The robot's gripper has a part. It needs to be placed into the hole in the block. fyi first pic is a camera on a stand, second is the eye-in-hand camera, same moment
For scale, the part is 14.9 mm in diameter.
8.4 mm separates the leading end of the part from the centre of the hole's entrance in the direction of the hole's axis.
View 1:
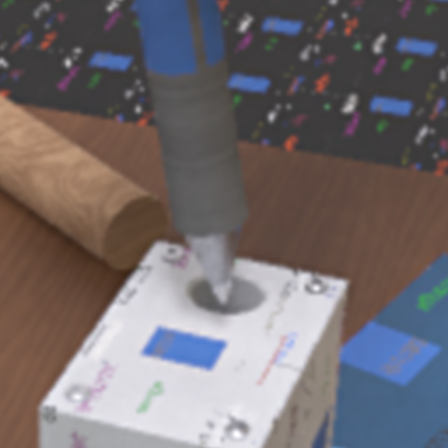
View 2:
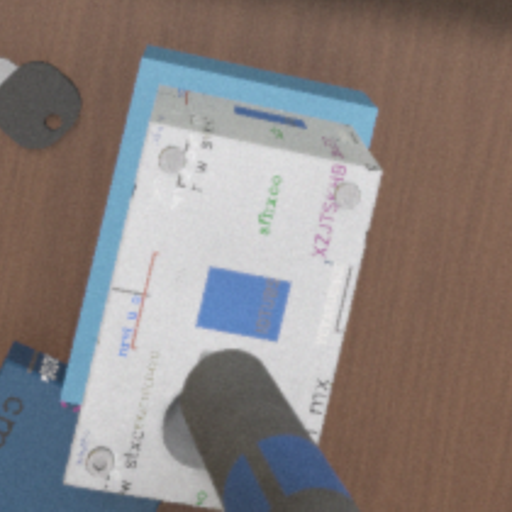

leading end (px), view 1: (223, 300)
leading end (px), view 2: (204, 353)
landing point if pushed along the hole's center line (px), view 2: (204, 337)
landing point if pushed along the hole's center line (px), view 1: (221, 335)
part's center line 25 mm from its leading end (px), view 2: (234, 409)
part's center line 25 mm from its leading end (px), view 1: (206, 190)
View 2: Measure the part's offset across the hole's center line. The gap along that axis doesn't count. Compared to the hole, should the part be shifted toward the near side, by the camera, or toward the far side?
Toward the far side, 16.6 mm.
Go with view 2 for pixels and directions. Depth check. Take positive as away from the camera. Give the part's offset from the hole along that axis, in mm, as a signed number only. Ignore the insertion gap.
-16.6
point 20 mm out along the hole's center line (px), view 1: (232, 209)
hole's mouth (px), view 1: (227, 292)
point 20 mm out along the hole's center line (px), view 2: (205, 478)
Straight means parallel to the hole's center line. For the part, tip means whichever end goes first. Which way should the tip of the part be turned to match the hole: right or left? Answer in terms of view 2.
Right
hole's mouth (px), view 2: (205, 428)
